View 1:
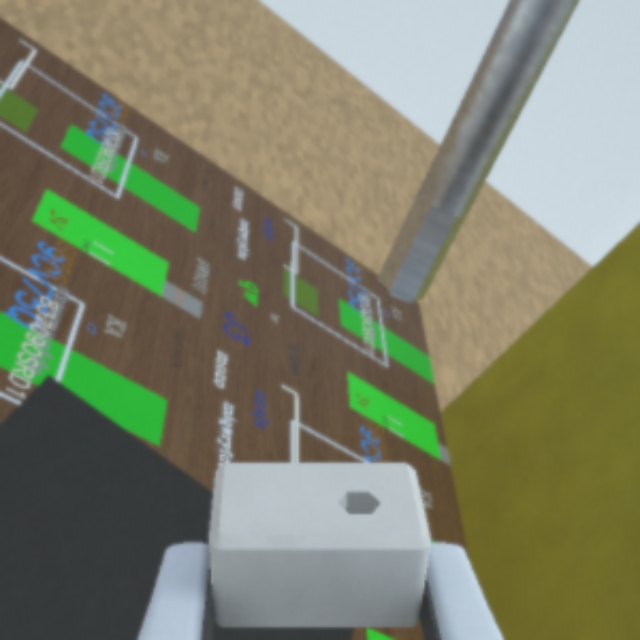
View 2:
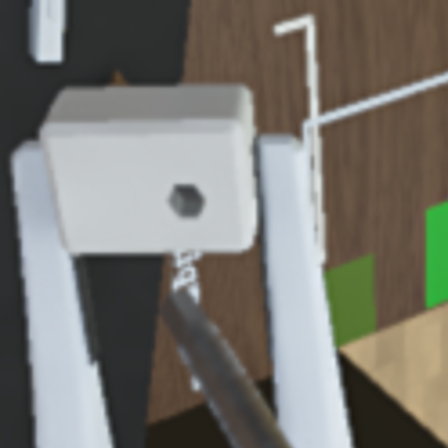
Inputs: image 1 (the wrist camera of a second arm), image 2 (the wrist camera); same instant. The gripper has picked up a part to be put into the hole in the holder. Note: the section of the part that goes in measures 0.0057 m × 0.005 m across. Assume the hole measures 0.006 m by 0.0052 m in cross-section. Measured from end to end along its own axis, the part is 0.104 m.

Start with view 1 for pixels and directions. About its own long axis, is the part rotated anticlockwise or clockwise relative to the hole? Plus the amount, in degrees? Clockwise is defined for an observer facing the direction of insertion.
clockwise, 6 degrees
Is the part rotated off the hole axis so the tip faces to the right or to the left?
left
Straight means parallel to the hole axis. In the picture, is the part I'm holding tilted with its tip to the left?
Yes
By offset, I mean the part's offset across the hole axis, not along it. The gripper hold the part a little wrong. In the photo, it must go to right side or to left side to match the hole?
Left side
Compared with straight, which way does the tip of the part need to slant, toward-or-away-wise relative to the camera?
Away from the camera
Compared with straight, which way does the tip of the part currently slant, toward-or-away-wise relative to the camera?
Toward the camera
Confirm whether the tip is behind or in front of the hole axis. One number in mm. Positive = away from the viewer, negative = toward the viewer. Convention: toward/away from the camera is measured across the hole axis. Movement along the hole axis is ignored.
-1.5
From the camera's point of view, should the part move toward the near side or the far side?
Toward the far side.
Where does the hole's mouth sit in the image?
[359, 502]
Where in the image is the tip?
[398, 291]
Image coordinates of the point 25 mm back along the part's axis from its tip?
[520, 48]
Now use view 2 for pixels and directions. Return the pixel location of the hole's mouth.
[186, 201]
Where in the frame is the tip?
[179, 308]
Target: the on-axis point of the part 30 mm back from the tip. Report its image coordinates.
[243, 413]
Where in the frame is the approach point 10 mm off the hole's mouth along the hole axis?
[178, 229]
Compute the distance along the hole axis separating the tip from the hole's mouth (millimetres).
30.8 mm
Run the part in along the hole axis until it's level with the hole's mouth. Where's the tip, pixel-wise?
[203, 213]
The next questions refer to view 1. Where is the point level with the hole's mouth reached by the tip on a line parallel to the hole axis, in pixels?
[376, 510]
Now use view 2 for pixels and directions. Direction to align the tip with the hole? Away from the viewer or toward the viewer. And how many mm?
toward, 0.9 mm
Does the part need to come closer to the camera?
Yes.
